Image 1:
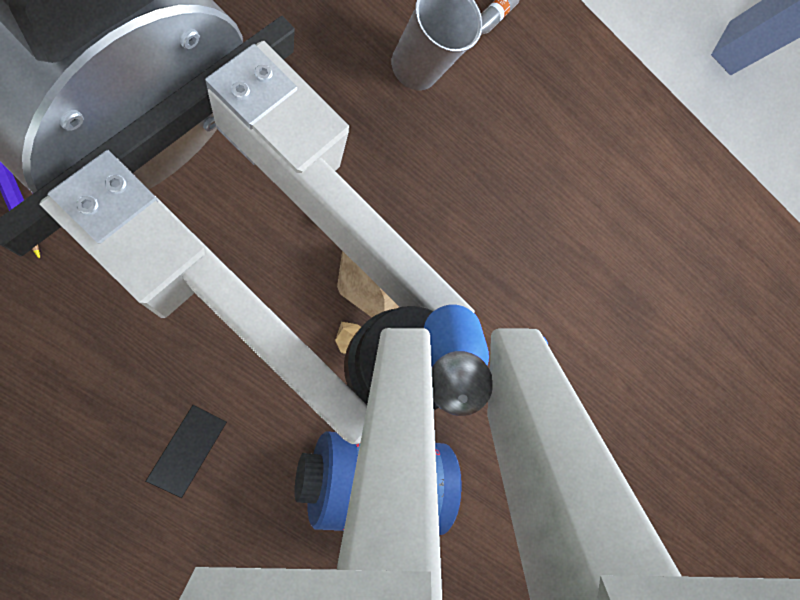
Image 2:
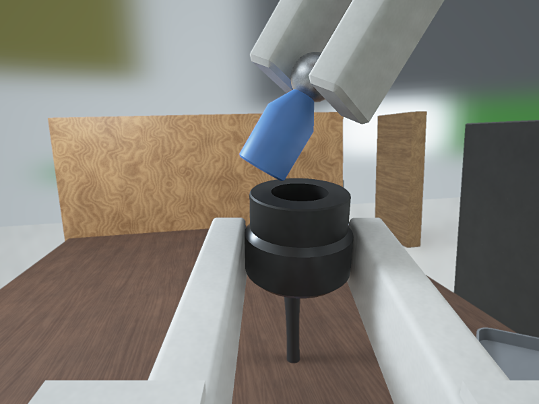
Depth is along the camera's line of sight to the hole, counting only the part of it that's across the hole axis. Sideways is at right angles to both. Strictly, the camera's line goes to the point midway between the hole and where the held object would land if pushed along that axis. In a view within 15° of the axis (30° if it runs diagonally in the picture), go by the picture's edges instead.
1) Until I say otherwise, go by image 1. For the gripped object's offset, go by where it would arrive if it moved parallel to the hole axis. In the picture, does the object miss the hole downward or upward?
It misses upward in the picture.

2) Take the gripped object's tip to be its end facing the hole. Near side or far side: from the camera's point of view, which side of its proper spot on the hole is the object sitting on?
Far side

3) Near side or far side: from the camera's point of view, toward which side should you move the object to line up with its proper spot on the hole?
Near side

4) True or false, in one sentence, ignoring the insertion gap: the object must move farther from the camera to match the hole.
False, it must not move farther from the camera.

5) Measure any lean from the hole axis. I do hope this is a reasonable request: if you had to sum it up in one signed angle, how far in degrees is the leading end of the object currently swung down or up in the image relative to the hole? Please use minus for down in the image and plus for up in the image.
+22°

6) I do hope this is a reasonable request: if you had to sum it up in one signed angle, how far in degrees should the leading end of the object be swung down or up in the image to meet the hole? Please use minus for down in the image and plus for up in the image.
-22°

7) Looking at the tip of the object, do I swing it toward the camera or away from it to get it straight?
Toward
